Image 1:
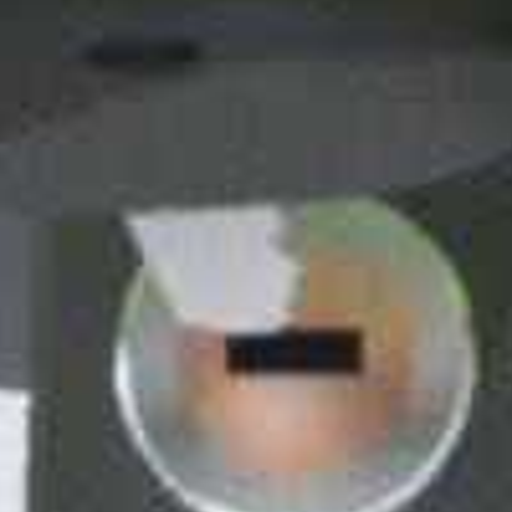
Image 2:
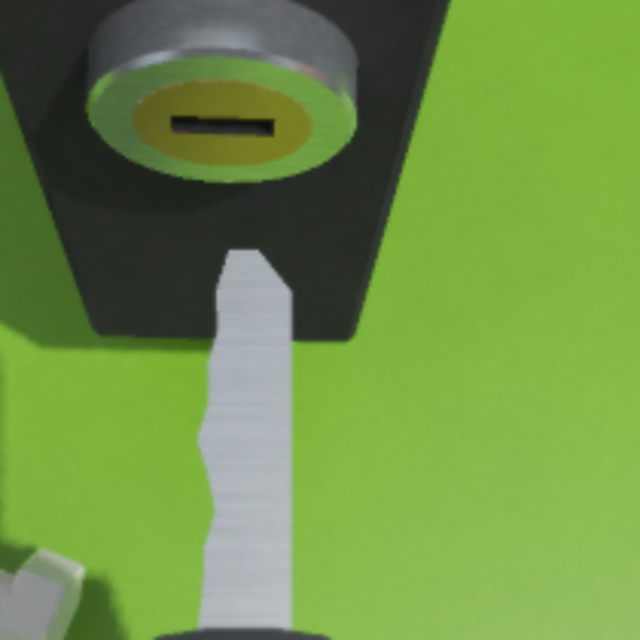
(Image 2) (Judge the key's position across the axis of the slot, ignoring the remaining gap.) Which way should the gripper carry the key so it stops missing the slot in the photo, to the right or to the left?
It should carry it to the left.
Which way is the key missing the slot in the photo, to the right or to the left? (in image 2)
It's missing it to the right.
